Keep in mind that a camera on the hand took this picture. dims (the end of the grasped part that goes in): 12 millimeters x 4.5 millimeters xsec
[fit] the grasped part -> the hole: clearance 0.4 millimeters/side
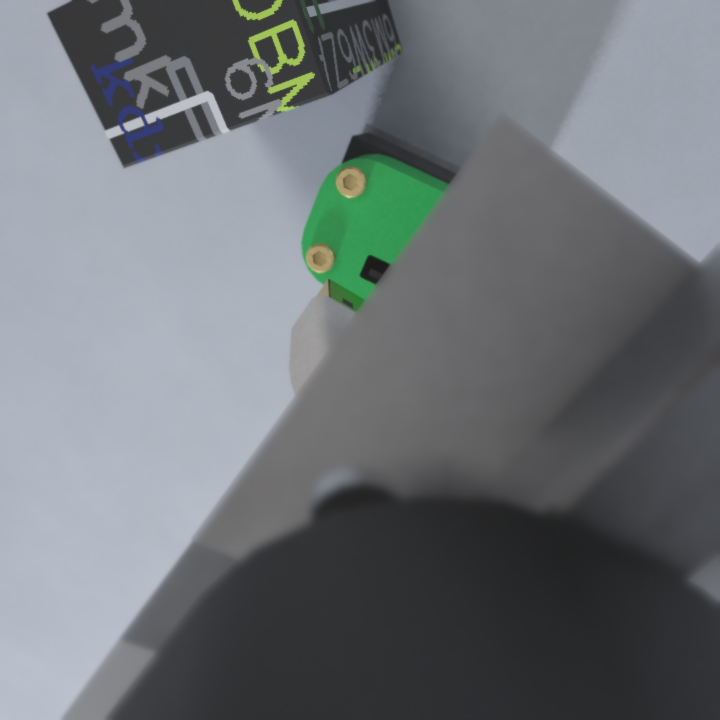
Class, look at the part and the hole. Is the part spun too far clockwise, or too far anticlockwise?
clockwise
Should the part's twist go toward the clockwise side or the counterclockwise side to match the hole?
counterclockwise
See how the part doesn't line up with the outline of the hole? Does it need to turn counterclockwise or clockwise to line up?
counterclockwise
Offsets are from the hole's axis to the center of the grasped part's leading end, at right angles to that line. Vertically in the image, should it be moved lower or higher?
Lower
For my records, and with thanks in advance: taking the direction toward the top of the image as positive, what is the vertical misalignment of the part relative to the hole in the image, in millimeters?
+2 mm
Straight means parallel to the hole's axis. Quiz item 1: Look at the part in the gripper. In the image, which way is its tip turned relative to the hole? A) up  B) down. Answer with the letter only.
A
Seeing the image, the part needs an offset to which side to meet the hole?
The right
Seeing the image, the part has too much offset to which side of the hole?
The left
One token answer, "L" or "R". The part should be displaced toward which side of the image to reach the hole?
R
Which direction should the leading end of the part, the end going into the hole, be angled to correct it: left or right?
right
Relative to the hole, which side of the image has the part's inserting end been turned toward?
Left
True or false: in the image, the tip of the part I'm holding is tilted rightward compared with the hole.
False
